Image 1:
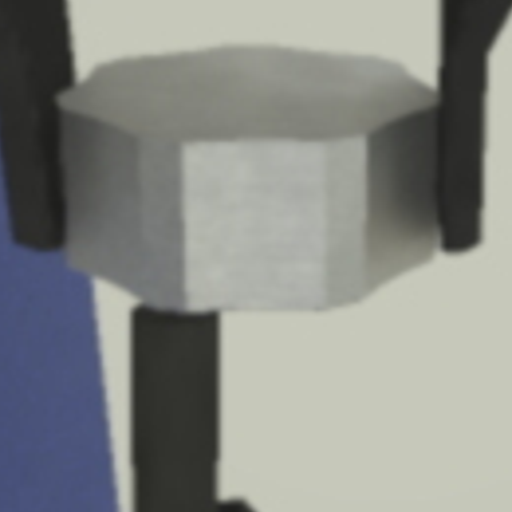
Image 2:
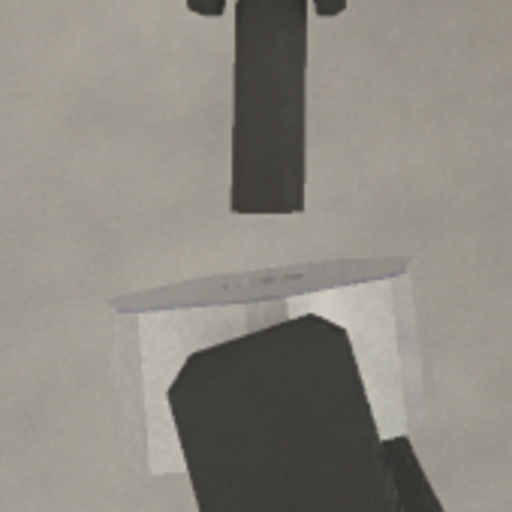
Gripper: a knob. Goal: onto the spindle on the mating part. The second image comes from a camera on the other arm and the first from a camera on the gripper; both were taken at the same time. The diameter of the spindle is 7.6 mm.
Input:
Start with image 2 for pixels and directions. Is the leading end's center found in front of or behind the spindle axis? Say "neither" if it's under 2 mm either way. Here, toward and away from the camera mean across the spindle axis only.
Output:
In front
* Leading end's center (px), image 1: [253, 243]
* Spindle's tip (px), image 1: [175, 310]
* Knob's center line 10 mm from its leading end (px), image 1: [251, 128]
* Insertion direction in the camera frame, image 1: [-0.02, 0.98, 0.19]
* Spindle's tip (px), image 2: [267, 212]
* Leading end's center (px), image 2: [263, 280]
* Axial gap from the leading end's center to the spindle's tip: 6.2 mm
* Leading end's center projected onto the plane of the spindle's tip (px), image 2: [265, 214]
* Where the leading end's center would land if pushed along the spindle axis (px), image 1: [252, 314]
